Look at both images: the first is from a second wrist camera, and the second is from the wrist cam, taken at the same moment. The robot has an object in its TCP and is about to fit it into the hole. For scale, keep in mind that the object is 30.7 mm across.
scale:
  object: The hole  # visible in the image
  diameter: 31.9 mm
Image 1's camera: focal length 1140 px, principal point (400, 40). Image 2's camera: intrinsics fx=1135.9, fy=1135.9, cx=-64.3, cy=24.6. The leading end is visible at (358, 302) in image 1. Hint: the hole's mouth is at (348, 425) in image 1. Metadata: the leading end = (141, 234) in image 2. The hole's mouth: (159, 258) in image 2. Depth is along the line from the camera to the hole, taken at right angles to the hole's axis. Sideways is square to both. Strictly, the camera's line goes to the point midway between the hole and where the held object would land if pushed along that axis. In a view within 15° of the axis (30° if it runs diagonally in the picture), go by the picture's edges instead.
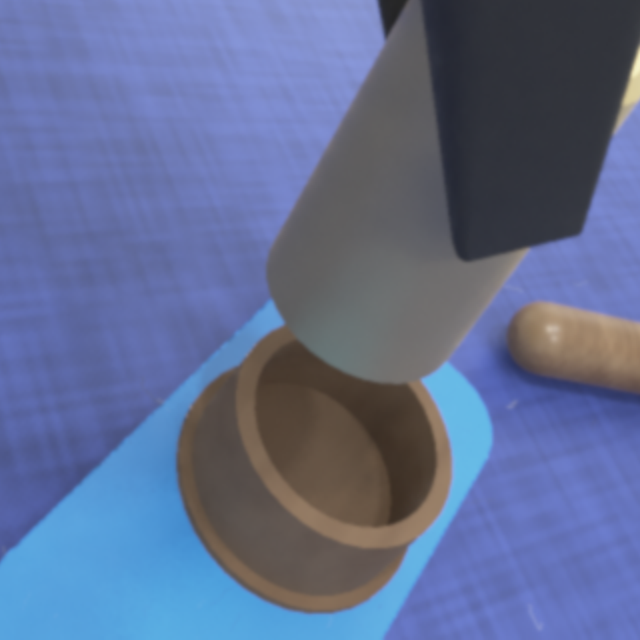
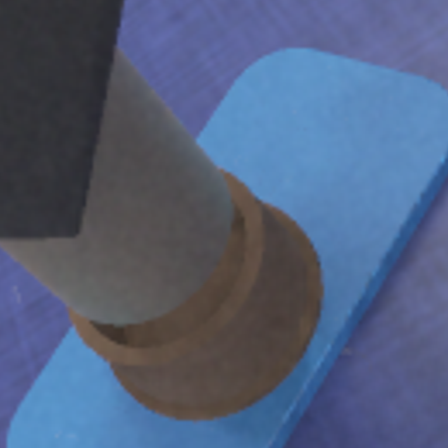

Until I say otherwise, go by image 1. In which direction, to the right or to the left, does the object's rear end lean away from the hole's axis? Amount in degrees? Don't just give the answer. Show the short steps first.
Leading end at (358, 302)
20 mm back along its center line: (417, 211)
If it were straight, that would be at (429, 219)
The difference has a component of 14.7 px to the left
At about 7.27 px/mm, that's 14.7 / 7.27 = 2.0 mm
Its rear end leans asin(2.0 / 20) = 6° that way, so its leading end points to the right
Final answer: 6 degrees left
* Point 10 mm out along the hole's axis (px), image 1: (381, 390)
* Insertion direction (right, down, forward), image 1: [-0.51, 0.69, 0.51]
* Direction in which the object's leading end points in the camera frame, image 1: [-0.43, 0.75, 0.51]
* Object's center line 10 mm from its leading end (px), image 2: (110, 202)
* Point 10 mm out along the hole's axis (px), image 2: (127, 229)
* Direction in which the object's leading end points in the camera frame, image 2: [0.56, 0.57, 0.60]
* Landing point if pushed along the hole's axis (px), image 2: (201, 291)
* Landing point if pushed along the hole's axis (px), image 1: (300, 370)
